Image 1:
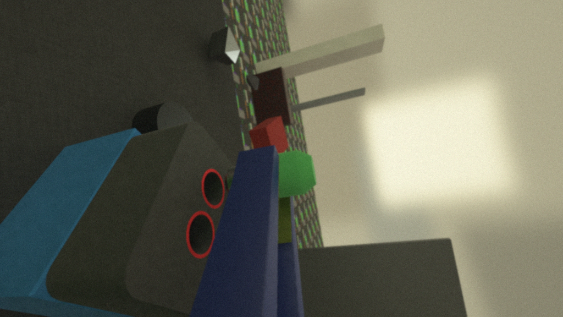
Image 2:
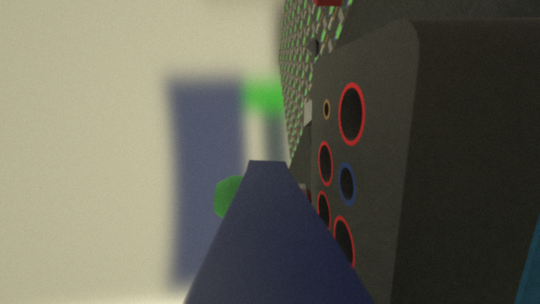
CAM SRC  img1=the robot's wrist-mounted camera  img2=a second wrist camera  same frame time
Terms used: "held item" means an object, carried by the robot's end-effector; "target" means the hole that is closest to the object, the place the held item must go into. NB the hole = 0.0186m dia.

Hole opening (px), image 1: (213, 188)
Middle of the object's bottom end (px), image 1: (229, 183)
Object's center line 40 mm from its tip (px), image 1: (299, 172)
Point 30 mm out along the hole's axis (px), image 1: (264, 180)
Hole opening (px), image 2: (323, 212)
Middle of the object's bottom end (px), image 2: (308, 201)
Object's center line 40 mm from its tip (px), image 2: (232, 198)
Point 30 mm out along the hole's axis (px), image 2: (265, 216)
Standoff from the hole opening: 6.5 mm
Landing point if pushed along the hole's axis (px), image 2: (321, 200)
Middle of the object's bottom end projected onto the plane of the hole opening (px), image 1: (219, 185)
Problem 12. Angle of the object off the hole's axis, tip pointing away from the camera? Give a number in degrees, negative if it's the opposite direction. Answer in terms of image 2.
-1
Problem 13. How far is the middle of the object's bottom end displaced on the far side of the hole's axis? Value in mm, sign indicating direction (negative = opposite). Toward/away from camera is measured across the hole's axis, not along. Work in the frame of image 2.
+2.2
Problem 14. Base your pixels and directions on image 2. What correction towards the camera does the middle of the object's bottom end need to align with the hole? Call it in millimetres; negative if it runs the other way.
+2.2
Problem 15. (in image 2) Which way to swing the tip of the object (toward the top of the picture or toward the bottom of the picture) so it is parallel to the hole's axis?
Up
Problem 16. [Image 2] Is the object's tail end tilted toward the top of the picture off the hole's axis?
Yes
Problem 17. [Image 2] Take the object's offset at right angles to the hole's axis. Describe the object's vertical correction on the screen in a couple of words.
Move it down
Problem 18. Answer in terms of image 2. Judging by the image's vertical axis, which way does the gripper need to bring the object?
Down
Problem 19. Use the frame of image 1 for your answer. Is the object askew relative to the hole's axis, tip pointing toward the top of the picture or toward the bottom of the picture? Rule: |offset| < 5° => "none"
none
